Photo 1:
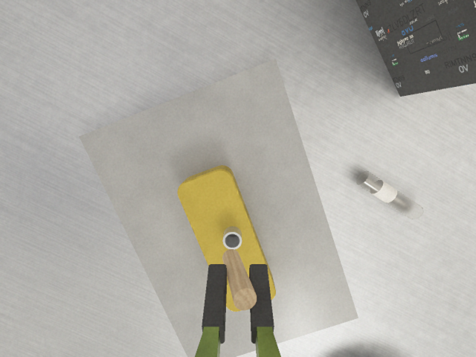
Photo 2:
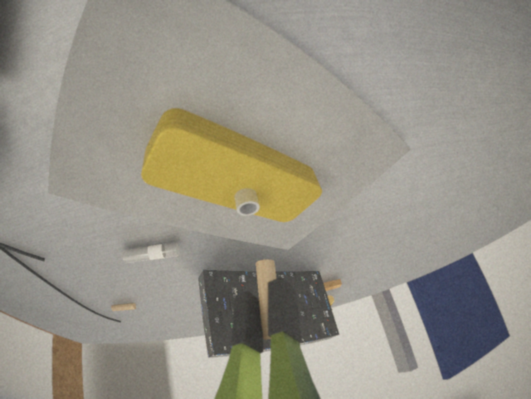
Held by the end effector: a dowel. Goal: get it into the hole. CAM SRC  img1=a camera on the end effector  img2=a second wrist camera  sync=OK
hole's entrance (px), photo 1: (232, 240)
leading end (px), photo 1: (231, 257)
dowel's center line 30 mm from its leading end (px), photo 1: (241, 289)
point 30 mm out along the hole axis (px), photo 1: (231, 266)
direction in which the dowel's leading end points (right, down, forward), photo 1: [-0.17, -0.13, 0.98]
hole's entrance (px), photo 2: (248, 208)
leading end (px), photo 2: (265, 262)
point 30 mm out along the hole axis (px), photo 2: (259, 259)
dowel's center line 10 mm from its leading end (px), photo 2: (267, 282)
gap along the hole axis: 29.8 mm
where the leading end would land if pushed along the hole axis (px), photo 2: (253, 212)
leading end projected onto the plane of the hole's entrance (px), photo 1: (232, 233)
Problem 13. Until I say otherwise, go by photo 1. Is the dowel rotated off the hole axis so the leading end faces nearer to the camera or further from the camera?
further
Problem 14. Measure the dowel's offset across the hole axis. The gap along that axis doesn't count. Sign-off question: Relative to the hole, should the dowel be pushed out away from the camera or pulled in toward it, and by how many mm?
Out away from the camera, 5.1 mm
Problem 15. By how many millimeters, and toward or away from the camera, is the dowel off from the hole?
5.1 mm toward the camera.
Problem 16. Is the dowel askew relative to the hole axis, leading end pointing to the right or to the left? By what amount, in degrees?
left, 10°
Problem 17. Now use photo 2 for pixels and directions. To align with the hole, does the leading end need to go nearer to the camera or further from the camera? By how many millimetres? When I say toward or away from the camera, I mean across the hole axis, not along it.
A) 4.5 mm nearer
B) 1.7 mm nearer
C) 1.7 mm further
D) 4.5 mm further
A
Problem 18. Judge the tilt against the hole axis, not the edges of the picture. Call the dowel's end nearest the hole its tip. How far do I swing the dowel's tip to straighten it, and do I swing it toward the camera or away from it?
8°, away from the camera
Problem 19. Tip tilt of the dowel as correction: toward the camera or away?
As correction, the tip should be tilted 8° away from the camera.
